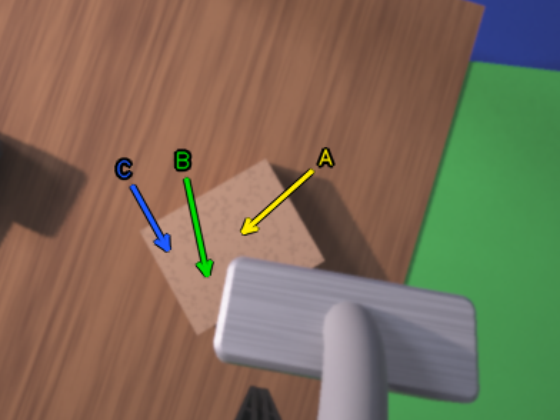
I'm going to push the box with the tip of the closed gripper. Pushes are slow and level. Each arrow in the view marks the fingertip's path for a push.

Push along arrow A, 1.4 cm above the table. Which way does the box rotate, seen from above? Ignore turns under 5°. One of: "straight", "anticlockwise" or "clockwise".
straight
